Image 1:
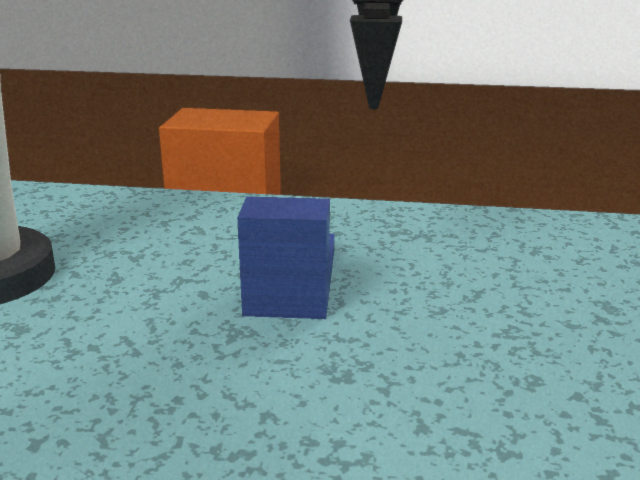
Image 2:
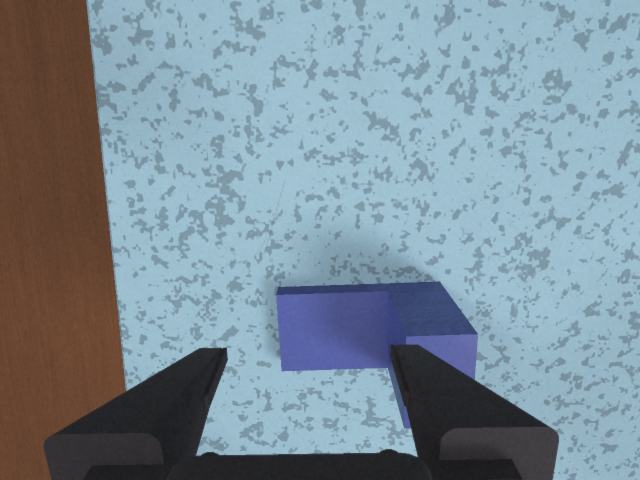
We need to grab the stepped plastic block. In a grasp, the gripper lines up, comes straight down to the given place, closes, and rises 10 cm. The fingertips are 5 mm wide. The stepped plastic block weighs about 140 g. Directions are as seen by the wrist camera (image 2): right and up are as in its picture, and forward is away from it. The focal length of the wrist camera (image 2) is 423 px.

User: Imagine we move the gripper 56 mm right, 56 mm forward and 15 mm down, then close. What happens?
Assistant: The fingers miss it, and close on air.
